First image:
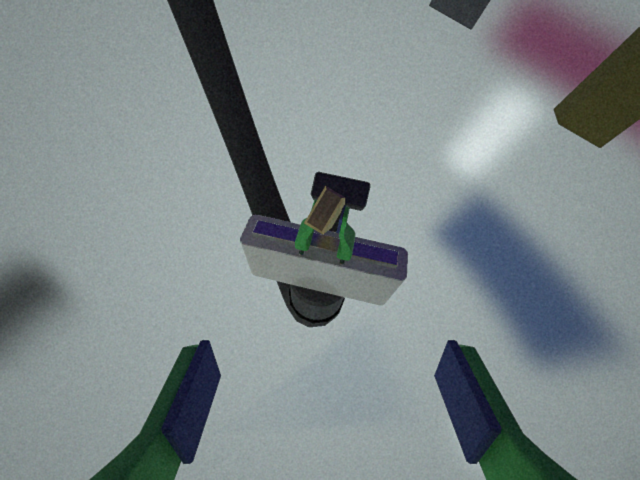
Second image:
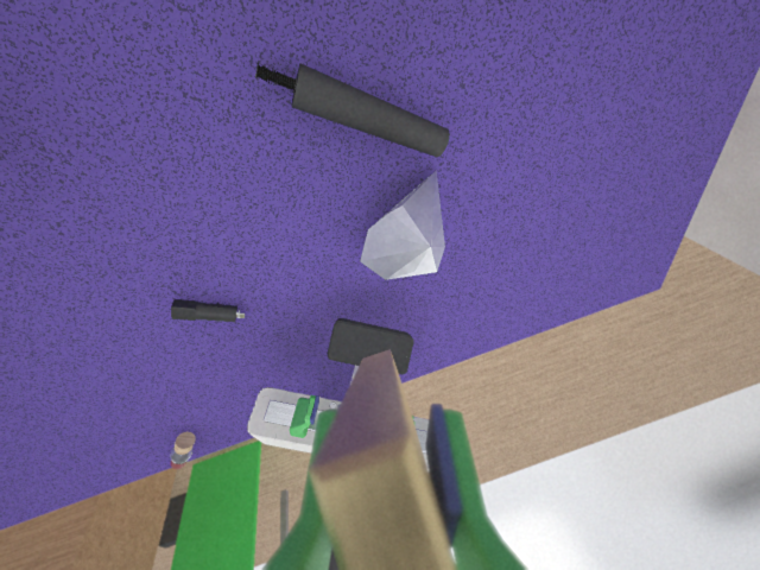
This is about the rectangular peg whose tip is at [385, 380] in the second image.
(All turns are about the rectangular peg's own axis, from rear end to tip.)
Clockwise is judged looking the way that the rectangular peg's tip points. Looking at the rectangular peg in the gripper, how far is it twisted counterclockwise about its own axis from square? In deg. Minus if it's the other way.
18

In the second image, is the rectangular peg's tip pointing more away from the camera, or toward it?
away

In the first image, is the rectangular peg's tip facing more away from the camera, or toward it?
toward

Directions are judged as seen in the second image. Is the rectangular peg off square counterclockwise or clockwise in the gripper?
counterclockwise

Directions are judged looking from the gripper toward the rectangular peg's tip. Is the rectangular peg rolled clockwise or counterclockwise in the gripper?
counterclockwise

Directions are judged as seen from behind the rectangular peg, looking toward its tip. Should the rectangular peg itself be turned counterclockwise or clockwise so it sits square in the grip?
clockwise
